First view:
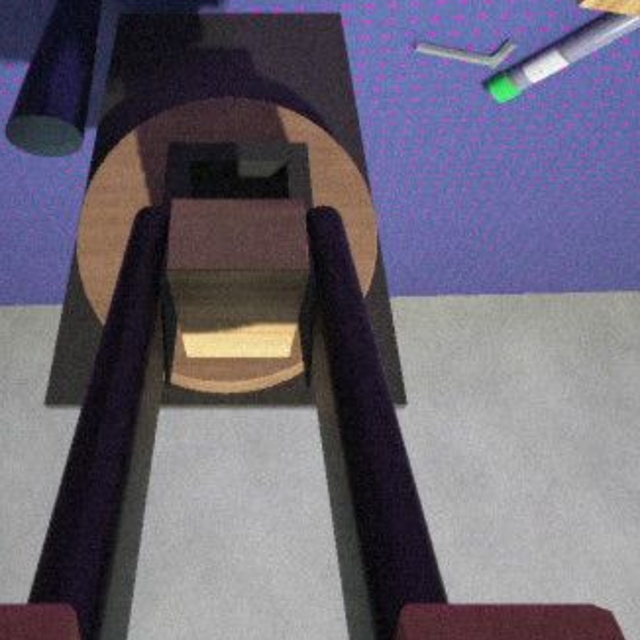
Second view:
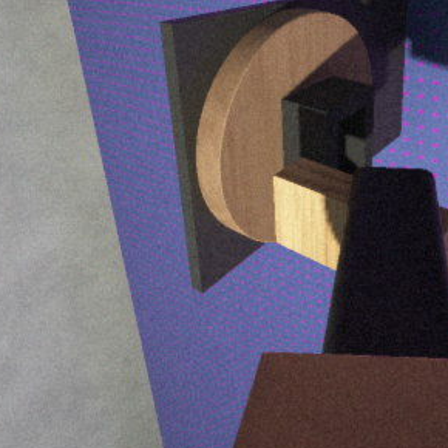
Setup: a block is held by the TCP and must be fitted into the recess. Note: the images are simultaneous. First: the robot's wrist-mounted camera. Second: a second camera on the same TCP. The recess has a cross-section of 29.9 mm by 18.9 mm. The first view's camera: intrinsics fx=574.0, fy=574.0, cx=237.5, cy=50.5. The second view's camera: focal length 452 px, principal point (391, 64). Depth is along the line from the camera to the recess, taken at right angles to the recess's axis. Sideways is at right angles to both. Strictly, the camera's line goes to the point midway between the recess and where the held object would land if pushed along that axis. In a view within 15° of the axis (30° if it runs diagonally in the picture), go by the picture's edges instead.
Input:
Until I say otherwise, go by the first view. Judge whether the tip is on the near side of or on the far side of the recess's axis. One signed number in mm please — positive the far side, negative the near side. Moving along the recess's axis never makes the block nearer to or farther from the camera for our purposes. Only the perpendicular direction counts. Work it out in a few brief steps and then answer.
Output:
The first view: tip at (237, 328), recess at (237, 189)
The second view: tip at (288, 199), recess at (351, 149)
Let g be the gap along the axis, d the offset away from the first view's camera, and s the offset to the right in the first view
s ≈ 0.0 mm
In the first view it looks -33.2 mm out along the axis: 0.47 g + 0.88 d = -33.2
In the second view it looks -14.3 mm out along the axis: 0.87 g + 0.41 d + 0.27 s = -14.3
Solving: g = 1.8 mm, d = -38.7 mm
=> -38.7
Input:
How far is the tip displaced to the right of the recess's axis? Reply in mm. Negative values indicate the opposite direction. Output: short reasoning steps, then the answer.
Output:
Tip at (237, 328), recess at (237, 189)
Gap along the axis ≈ 1.7 mm
Pushed straight in, it lands at (237, 330)
Its miss has a component of 0.1 px right
Scale that way ≈ 3.7 px/mm
Offset = 0.1 / 3.7 = 0.0 mm
=> 0.0
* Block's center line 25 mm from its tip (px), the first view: (237, 292)
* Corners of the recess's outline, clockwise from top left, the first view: (188, 161), (287, 160), (291, 219), (184, 219)
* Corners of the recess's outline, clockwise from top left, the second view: (337, 122), (365, 106), (364, 171), (337, 193)
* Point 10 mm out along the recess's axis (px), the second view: (373, 155)
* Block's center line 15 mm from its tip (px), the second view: (326, 214)
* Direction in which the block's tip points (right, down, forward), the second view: [-0.87, -0.18, 0.46]
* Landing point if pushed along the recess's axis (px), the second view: (284, 197)
